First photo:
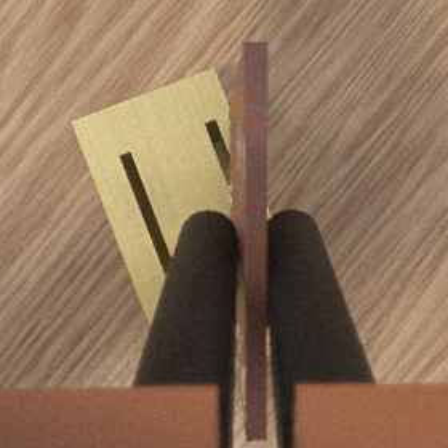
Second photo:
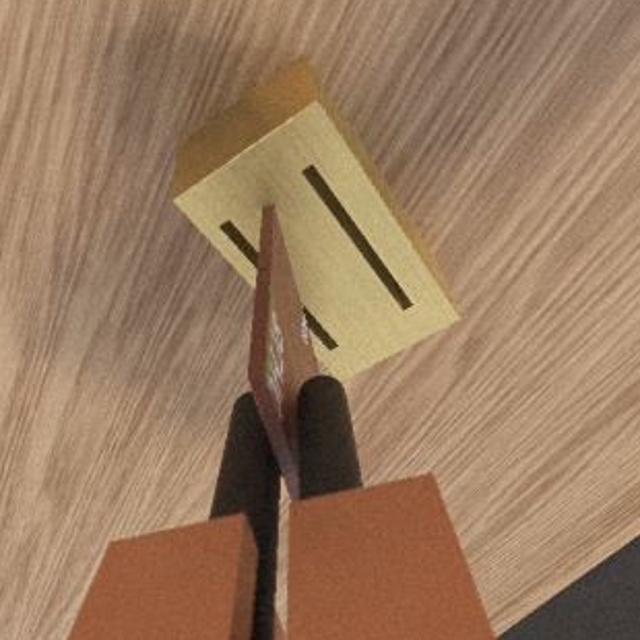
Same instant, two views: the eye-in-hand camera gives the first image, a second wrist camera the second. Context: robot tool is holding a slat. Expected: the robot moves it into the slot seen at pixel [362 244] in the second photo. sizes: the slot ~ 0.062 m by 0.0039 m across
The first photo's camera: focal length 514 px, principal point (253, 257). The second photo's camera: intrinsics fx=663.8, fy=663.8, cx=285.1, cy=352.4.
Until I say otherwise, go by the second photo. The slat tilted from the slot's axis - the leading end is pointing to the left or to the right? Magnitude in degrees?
right, 3.4°
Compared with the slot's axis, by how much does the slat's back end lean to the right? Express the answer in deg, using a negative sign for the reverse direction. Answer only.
-3.4
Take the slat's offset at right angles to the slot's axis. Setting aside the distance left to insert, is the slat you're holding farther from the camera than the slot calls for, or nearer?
Farther
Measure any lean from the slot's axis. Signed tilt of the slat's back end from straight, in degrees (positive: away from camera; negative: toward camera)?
-8.5°
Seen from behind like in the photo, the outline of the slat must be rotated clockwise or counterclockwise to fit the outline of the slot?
counterclockwise
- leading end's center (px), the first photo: (235, 213)
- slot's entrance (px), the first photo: (160, 245)
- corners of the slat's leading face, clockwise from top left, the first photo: (229, 109), (240, 110), (241, 311), (231, 311)
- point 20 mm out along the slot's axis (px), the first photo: (148, 244)
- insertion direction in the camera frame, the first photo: [-0.01, -0.01, 1.00]
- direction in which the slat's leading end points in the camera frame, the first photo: [-0.07, -0.16, 0.98]
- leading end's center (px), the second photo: (293, 297)
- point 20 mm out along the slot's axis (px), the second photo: (374, 283)
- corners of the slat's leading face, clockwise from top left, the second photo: (262, 206), (274, 204), (320, 373), (310, 375)
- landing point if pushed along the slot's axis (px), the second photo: (292, 287)
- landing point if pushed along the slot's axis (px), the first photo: (236, 214)
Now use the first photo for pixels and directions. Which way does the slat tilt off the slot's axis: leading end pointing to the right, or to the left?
left
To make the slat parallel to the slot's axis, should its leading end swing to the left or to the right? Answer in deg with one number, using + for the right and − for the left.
3.3
